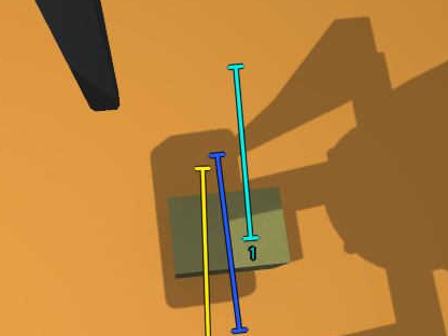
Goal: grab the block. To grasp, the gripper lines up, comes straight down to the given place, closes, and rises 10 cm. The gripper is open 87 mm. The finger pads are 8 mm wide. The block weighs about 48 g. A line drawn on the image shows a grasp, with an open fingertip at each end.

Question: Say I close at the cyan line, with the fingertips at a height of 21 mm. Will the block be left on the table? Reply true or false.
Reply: true
